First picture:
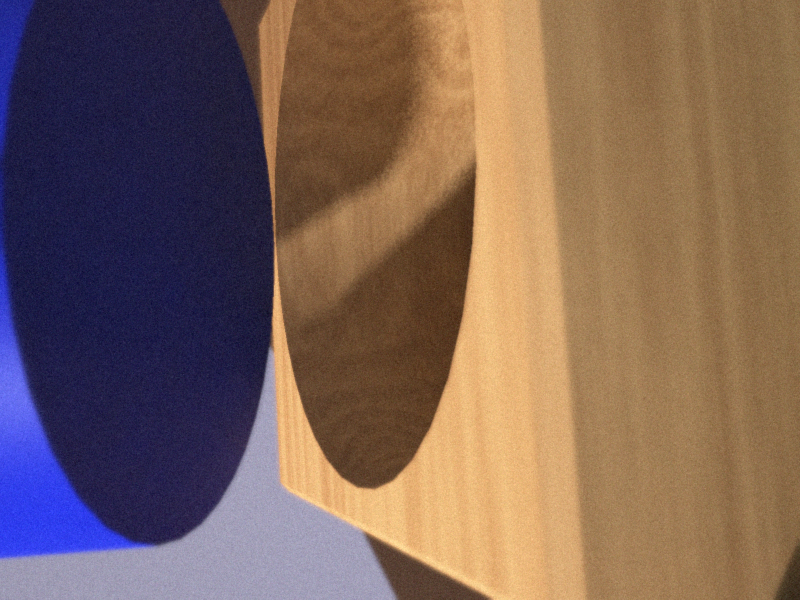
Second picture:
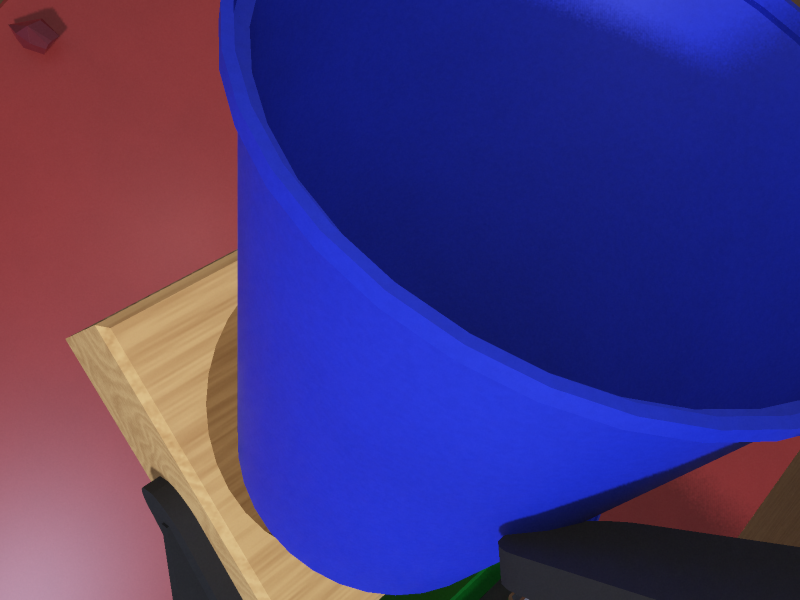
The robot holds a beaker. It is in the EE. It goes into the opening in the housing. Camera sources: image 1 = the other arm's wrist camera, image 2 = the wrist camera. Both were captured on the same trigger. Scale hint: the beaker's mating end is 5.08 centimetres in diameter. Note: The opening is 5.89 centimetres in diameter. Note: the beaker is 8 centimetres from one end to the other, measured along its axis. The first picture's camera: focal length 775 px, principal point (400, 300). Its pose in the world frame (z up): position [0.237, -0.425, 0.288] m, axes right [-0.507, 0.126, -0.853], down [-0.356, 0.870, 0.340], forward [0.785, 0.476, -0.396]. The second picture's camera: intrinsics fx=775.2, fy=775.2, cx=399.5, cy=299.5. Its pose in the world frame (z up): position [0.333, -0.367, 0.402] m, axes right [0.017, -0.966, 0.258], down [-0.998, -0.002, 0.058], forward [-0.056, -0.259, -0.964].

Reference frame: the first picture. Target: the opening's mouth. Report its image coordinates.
(340, 191)

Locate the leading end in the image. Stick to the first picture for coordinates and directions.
(188, 239)

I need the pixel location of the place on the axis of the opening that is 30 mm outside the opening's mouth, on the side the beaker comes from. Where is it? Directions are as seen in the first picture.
(9, 182)

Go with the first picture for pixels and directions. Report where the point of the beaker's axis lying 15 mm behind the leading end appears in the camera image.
(28, 243)

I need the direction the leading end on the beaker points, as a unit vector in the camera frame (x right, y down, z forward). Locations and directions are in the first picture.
[0.99, -0.01, -0.13]

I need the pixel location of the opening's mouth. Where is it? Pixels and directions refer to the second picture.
(357, 398)

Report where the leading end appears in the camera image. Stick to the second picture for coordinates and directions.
(388, 441)

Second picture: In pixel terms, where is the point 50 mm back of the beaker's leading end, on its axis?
(493, 270)

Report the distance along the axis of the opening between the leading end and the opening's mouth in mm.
16 mm

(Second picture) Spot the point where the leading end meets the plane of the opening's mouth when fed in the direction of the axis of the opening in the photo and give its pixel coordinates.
(346, 437)

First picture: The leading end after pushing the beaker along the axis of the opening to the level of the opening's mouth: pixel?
(359, 240)

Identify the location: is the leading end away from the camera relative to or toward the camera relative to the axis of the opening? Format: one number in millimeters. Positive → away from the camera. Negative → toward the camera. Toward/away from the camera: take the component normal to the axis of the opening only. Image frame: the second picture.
-2

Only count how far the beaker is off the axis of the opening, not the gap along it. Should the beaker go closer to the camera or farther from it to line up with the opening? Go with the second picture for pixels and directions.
Farther

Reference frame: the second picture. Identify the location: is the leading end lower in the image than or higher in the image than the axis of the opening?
Lower

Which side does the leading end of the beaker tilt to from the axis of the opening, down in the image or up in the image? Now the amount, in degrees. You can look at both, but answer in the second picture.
Down, 26.0 degrees

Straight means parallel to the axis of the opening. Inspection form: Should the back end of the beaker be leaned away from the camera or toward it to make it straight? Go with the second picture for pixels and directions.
The back end should be leaned 14.9° away from the camera.

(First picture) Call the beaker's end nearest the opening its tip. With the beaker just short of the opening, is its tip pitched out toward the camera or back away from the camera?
Out toward the camera

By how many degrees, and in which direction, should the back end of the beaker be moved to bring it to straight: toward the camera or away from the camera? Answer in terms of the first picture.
29.6°, toward the camera
